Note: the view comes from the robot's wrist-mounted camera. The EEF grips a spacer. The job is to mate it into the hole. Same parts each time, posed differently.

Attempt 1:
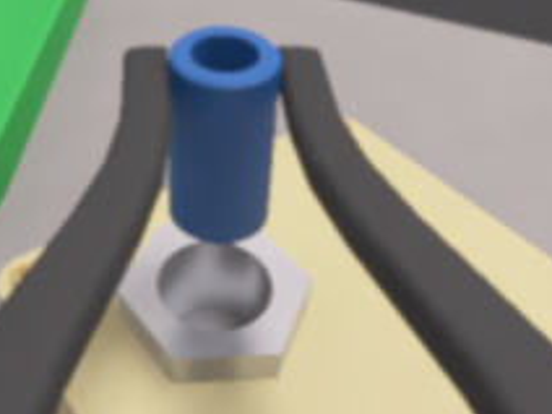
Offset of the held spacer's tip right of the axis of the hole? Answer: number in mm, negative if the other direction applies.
0.0
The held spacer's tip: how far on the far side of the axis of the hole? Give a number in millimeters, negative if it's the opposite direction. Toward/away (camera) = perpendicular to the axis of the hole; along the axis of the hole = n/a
0.0
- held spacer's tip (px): (218, 207)

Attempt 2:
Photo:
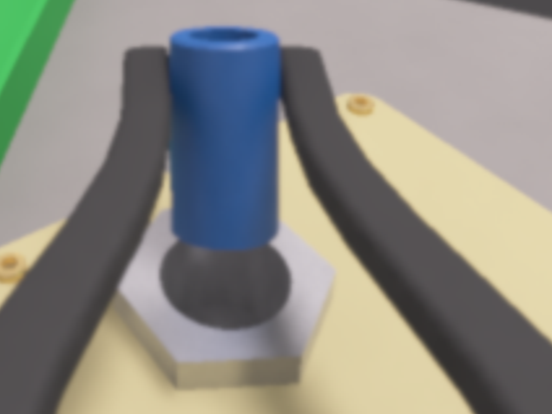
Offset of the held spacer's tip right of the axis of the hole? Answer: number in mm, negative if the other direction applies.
-0.5
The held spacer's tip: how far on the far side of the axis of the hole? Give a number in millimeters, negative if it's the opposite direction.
4.5
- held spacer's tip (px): (224, 227)

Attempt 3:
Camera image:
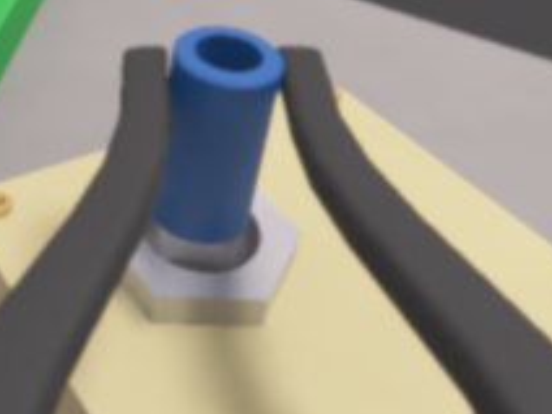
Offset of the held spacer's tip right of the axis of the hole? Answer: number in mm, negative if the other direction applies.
-0.8
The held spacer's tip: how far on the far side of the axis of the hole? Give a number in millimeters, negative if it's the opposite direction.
1.6
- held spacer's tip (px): (199, 207)

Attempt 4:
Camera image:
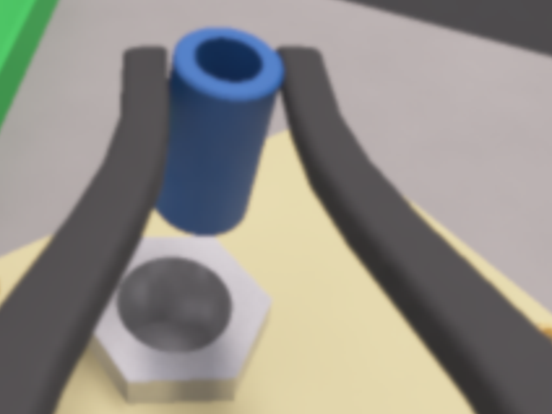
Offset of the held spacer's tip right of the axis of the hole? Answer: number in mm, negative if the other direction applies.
2.8
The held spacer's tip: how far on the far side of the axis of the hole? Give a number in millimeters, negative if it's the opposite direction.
5.8
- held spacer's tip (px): (199, 196)

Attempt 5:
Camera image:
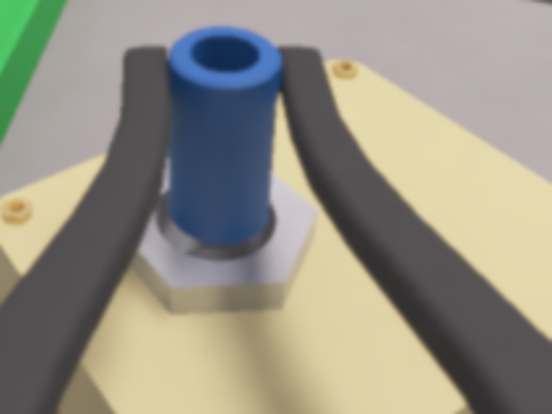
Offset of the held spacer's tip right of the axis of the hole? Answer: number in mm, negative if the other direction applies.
0.4
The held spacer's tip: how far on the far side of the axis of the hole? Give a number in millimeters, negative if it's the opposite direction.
0.4
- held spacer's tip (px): (218, 206)

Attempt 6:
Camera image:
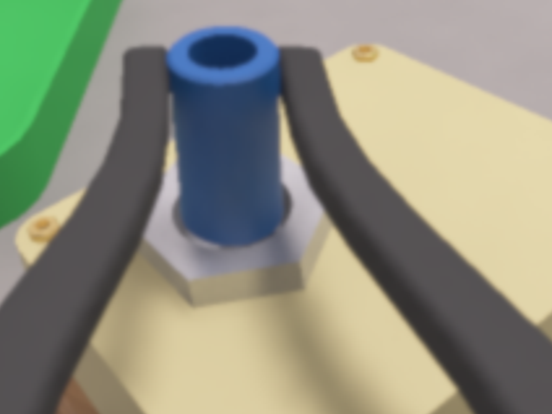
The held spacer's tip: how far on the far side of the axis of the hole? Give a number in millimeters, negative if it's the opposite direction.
-2.1
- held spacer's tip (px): (231, 210)

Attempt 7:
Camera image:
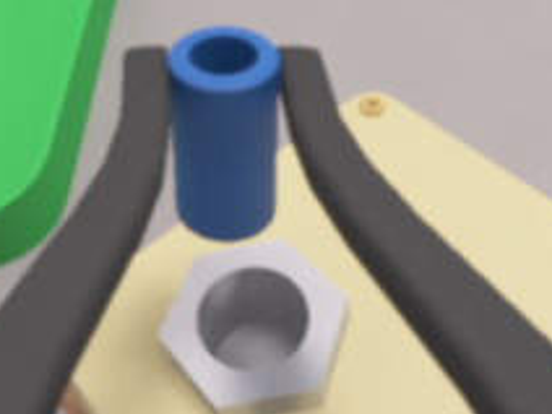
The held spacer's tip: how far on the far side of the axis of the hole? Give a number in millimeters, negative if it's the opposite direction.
4.8
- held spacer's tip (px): (225, 204)

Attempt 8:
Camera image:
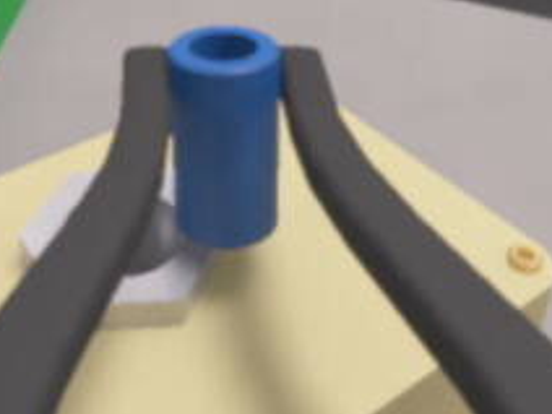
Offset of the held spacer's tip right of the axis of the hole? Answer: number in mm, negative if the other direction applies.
16.9
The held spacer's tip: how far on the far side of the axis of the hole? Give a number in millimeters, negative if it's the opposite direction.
-0.4
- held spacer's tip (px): (226, 216)
